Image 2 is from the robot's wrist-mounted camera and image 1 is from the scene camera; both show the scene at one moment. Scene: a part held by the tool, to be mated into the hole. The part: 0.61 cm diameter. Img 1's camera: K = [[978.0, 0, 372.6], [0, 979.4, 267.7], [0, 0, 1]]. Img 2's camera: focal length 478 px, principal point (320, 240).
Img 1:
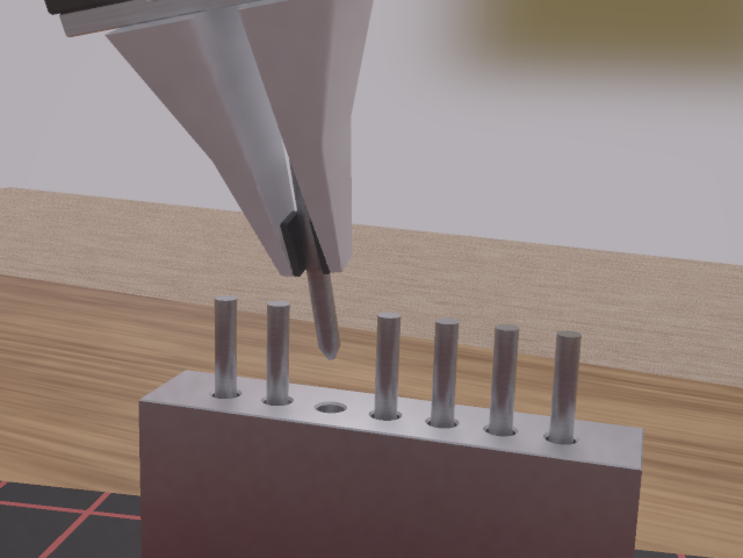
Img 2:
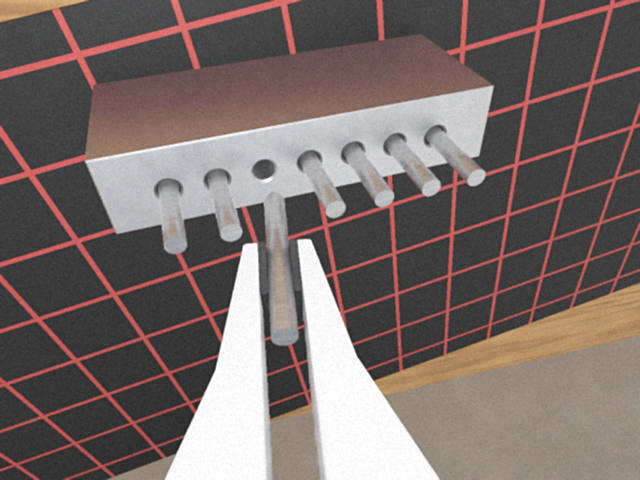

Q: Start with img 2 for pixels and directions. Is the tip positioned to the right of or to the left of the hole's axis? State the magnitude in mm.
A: 0.0 mm
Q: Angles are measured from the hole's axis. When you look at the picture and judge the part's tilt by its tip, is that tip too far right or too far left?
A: The tip is too far right.
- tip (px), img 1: (331, 359)
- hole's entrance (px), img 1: (330, 407)
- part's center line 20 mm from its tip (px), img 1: (320, 285)
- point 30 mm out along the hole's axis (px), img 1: (333, 298)
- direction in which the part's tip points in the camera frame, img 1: [0.14, 0.98, 0.16]
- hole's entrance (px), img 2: (264, 170)
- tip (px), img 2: (273, 194)
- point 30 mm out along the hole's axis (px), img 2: (287, 227)
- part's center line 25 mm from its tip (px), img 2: (278, 249)
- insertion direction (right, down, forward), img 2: [-0.30, -0.63, 0.72]
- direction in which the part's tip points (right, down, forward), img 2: [-0.12, -0.66, 0.74]
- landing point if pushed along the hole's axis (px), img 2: (264, 170)
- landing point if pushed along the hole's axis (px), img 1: (330, 407)
